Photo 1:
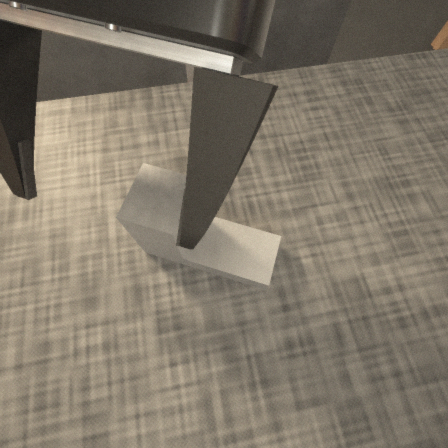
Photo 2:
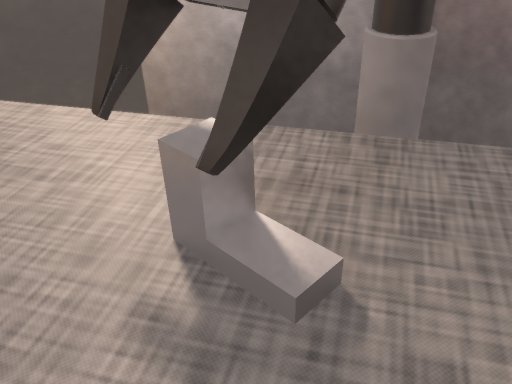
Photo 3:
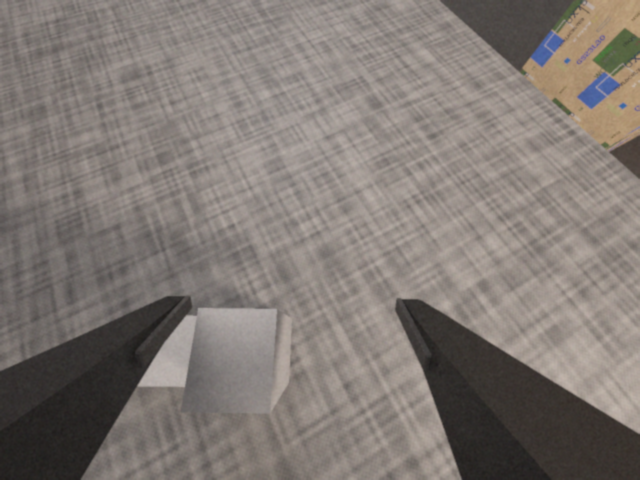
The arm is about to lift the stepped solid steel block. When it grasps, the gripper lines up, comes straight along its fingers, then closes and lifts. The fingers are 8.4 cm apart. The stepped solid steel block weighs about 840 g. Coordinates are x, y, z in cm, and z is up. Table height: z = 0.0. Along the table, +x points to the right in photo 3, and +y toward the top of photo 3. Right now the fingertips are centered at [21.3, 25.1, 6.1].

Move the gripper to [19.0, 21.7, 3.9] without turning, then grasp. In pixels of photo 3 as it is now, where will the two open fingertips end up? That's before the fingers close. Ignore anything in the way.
[150, 384] and [338, 386]

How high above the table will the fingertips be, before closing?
3.9 cm

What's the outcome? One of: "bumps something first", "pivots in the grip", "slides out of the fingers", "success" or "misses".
success

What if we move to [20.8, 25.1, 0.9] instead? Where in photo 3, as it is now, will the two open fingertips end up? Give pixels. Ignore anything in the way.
[224, 312] and [363, 313]

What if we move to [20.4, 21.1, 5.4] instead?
[159, 409] and [378, 411]

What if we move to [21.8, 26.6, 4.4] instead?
[223, 272] and [392, 275]
